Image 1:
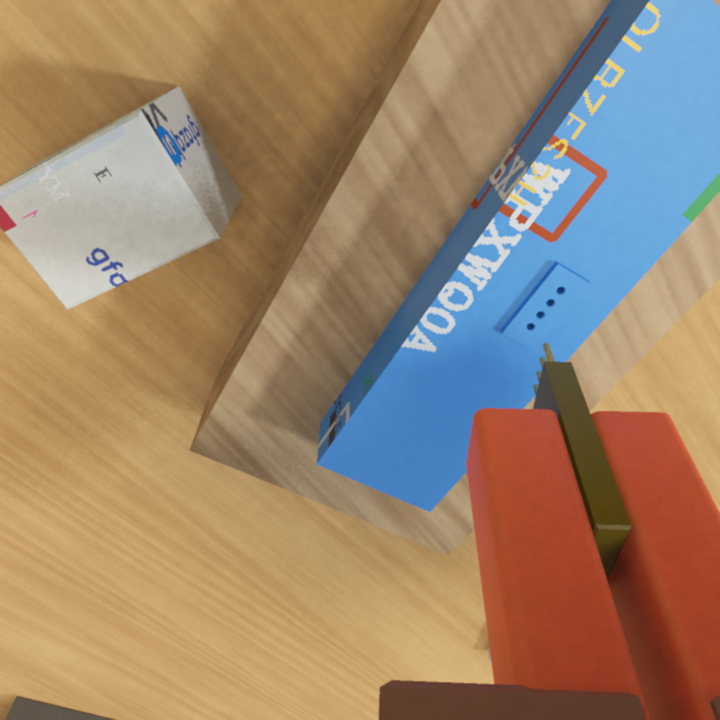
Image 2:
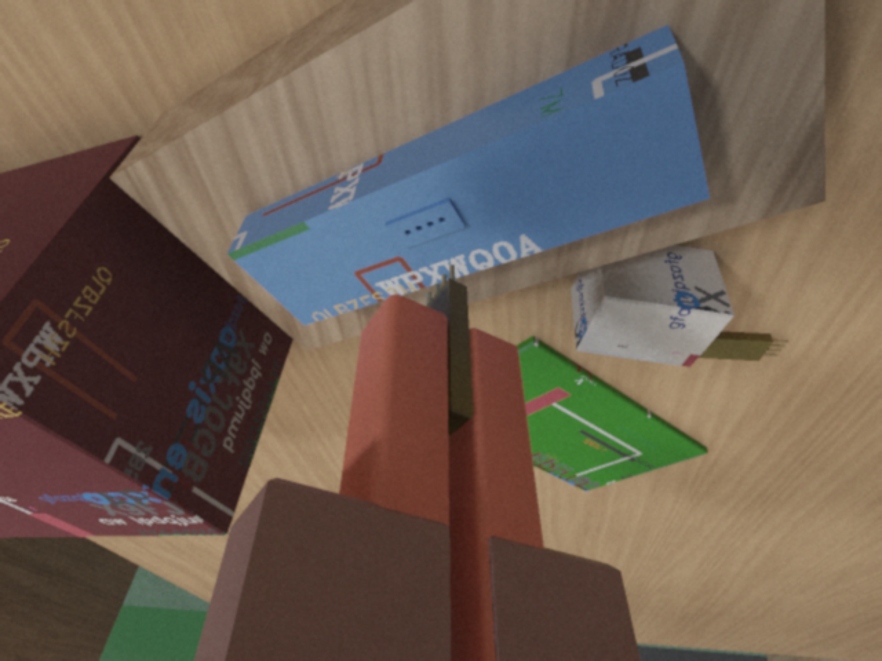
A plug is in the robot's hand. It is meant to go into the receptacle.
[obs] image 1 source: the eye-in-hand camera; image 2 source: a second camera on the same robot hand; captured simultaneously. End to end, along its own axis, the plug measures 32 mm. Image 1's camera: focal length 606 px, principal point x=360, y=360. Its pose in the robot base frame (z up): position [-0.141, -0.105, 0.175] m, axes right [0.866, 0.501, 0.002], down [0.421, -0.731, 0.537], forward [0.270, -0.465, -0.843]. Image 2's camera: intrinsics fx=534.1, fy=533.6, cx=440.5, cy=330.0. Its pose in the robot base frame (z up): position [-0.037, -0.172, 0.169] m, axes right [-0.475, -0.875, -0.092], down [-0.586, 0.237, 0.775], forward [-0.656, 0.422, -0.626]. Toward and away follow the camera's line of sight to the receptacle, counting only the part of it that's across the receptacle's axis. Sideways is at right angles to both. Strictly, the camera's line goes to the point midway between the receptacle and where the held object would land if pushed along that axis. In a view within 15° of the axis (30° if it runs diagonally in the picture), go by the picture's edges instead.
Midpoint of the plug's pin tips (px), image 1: x=541, y=366
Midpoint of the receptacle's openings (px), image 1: x=545, y=309
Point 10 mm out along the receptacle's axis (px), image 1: x=562, y=340
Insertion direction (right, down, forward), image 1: [0.00, -0.54, 0.84]
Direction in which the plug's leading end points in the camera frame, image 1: [0.04, -0.63, 0.78]
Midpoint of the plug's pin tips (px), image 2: x=440, y=280
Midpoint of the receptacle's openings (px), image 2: x=424, y=226
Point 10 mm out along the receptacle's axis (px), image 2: x=418, y=262
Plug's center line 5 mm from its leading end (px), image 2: x=440, y=299
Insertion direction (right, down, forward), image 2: [0.09, -0.77, 0.63]
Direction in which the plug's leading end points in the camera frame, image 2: [0.00, -0.73, 0.68]
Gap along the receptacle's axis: 13.8 mm
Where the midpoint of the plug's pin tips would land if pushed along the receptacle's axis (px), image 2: x=447, y=229
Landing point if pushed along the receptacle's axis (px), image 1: x=519, y=320

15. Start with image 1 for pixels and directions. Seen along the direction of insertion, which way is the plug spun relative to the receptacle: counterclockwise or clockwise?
It's spun counterclockwise.

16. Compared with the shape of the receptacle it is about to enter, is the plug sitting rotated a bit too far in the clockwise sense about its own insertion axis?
No

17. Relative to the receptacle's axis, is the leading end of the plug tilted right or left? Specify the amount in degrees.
Right, 5°

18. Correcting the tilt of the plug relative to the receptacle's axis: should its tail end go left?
No

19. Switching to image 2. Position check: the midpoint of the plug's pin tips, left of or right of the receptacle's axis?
Right

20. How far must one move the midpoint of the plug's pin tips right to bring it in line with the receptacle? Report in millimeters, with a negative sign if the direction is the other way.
-4.4
